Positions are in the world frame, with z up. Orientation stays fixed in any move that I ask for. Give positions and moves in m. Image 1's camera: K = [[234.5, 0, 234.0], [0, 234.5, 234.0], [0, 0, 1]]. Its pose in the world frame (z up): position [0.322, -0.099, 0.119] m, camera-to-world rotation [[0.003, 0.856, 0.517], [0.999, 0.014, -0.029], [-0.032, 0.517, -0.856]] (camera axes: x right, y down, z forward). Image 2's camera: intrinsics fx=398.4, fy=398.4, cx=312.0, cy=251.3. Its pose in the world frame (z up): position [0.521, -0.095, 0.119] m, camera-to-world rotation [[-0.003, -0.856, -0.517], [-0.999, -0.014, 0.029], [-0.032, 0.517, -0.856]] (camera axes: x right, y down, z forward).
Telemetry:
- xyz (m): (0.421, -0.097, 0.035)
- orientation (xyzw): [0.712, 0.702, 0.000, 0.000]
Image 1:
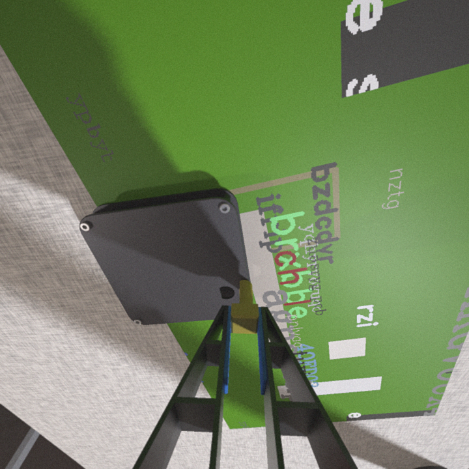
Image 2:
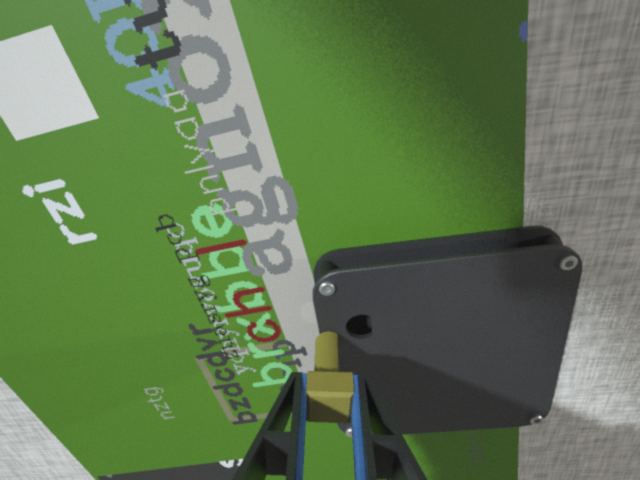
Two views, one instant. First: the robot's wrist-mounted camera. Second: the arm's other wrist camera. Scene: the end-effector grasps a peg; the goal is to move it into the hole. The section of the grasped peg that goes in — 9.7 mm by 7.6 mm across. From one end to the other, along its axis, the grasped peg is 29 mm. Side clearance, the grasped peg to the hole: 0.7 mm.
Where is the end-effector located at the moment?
(0.421, -0.097, 0.035)
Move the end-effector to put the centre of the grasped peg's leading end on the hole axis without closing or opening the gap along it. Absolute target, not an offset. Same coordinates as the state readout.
(0.428, -0.108, 0.035)
